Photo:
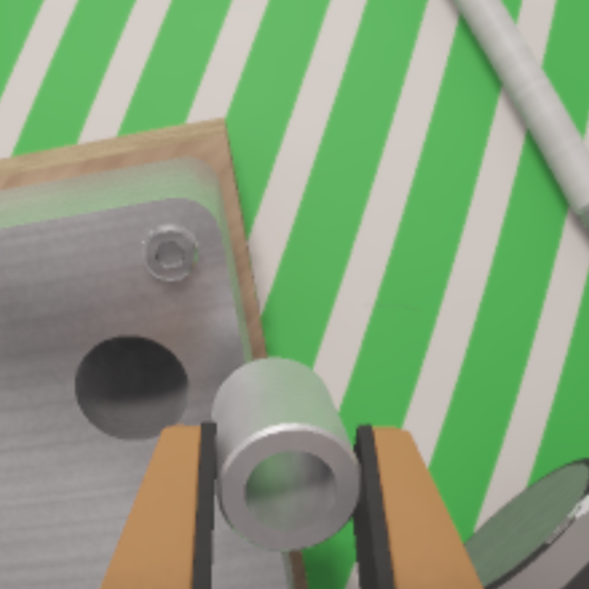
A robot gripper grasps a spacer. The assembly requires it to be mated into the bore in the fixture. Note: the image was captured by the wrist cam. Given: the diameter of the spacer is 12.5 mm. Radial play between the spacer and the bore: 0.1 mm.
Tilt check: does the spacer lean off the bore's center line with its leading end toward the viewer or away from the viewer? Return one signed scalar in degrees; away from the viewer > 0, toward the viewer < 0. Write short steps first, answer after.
If it were straight, the spacer would be seen about 25° from end-on
It's seen about 23° from end-on
Its back end leans 25 - 23 = 2° toward the viewer, so its leading end points away from the viewer
=> 2
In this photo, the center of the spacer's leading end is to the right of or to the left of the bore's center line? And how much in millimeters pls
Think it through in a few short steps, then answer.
Leading end at [272, 414], bore at [131, 389]
Gap along the axis ≈ 6.2 mm
Pushed straight in, it lands at [269, 390]
Its miss has a component of 137.8 px to the right
Scale that way ≈ 9.15 px/mm
Offset = 137.8 / 9.15 = 15.1 mm
=> 15.1 mm right
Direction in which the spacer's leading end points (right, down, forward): [-0.03, -0.12, 0.99]
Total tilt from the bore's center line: 3°
